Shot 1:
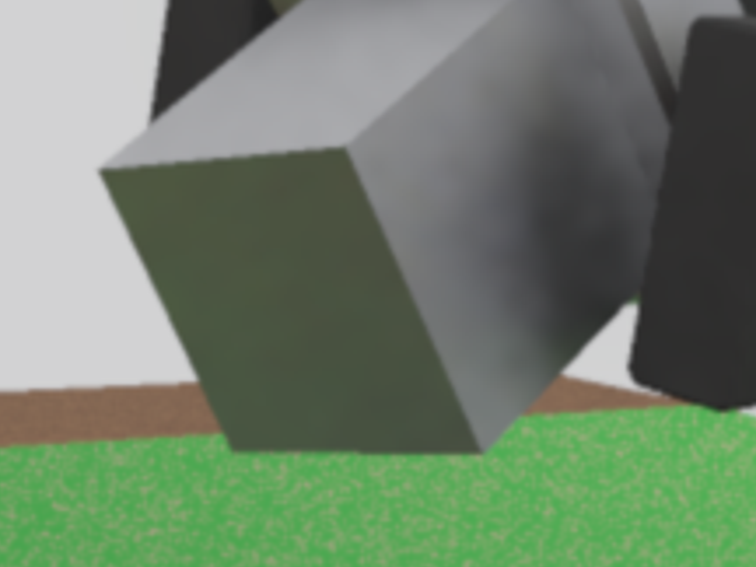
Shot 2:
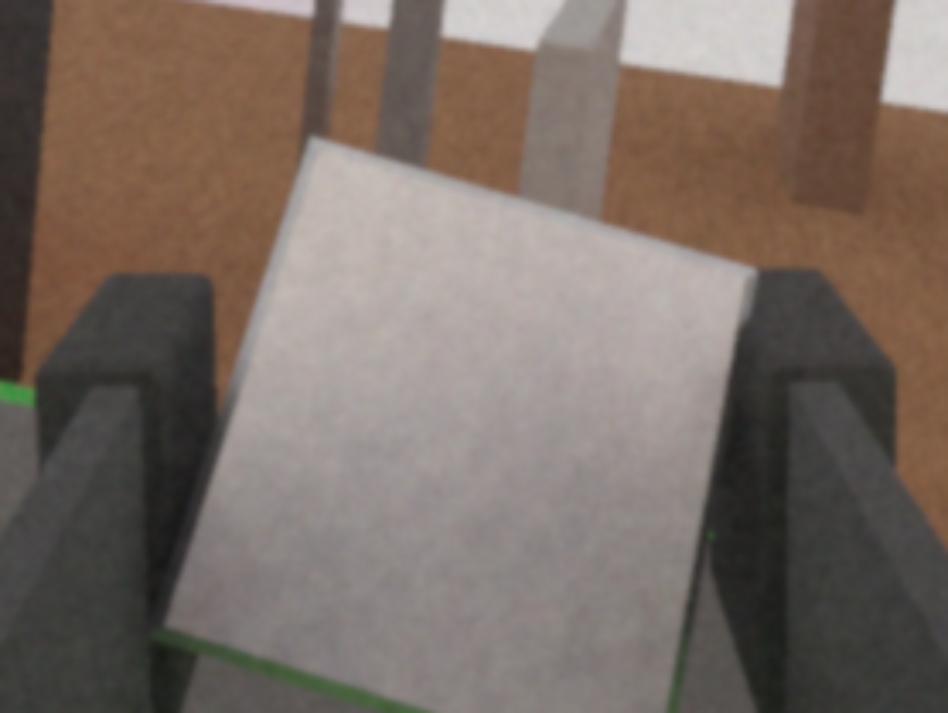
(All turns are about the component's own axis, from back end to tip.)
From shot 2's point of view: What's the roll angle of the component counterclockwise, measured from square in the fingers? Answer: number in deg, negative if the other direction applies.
-16
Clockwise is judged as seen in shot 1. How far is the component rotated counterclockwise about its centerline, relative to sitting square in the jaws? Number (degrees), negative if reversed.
16
